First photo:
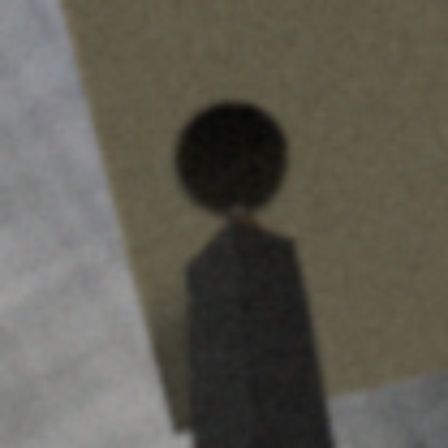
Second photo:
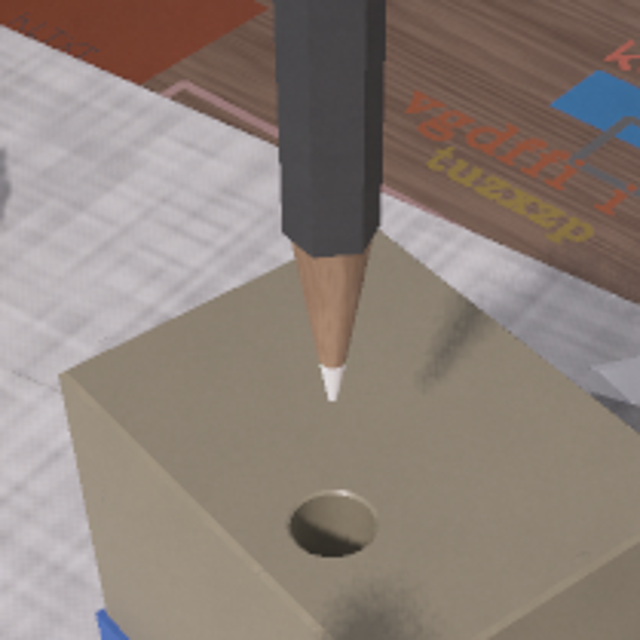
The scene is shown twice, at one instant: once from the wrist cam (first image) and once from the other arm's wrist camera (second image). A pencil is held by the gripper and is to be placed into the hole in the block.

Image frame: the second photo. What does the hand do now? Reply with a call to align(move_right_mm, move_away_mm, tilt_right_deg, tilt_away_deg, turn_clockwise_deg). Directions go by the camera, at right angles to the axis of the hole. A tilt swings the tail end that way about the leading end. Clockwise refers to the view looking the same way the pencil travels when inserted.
align(-0.2, 0.1, 0, 0, 0)
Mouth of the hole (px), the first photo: (233, 158)
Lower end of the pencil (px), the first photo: (239, 213)
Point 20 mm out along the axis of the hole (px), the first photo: (238, 211)
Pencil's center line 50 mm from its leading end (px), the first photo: (259, 393)
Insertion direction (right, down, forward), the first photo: [0.00, -0.39, 0.92]
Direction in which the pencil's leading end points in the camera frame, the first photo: [0.00, -0.39, 0.92]
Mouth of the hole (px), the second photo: (332, 523)
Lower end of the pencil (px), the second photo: (332, 398)
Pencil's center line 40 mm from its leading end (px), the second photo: (330, 55)
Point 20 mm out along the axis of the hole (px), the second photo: (331, 397)
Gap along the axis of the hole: 20.0 mm
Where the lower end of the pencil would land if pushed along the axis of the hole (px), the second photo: (334, 523)
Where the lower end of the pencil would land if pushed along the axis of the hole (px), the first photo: (234, 160)
